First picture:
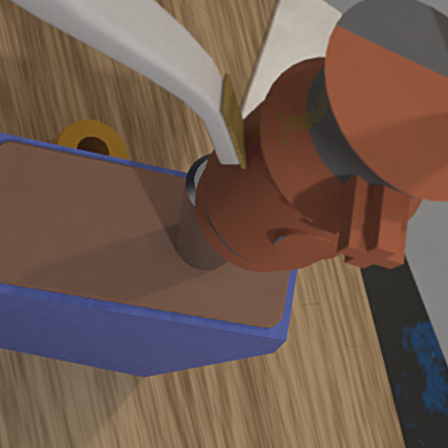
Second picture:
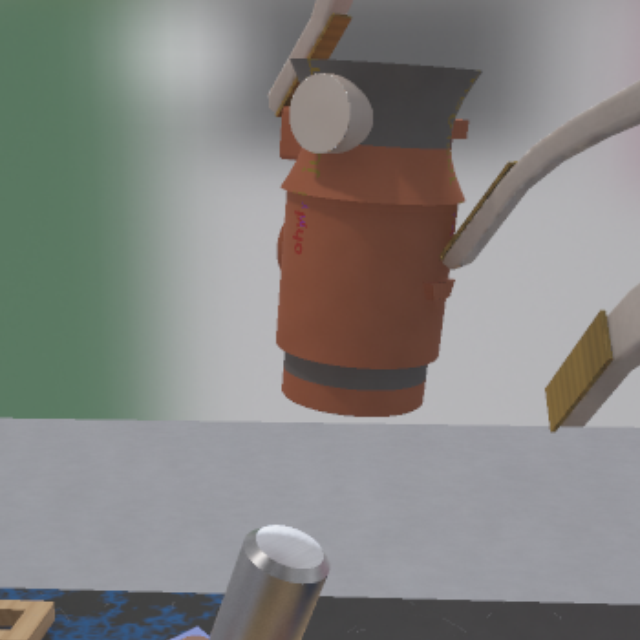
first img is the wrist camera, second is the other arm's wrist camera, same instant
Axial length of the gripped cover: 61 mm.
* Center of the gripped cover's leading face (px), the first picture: (257, 209)
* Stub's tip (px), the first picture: (223, 182)
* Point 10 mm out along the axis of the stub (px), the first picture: (227, 166)
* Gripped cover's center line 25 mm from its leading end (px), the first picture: (312, 171)
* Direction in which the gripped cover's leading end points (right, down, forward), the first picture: [-0.56, 0.29, 0.78]
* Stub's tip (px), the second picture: (290, 546)
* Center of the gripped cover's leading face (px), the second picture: (351, 395)
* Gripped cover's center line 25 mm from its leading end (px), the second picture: (364, 269)
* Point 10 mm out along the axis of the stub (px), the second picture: (305, 505)
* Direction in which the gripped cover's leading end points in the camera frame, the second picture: [-0.06, 0.93, 0.36]
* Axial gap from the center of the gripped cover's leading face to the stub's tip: 27 mm
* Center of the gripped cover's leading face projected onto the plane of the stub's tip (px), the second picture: (309, 506)
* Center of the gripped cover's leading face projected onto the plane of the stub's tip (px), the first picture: (241, 246)

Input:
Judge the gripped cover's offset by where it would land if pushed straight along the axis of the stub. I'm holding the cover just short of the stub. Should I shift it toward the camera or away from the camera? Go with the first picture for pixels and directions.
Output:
I should shift it away from the camera.

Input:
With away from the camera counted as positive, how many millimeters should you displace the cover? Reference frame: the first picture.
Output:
15 mm

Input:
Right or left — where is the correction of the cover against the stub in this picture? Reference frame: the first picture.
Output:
Left
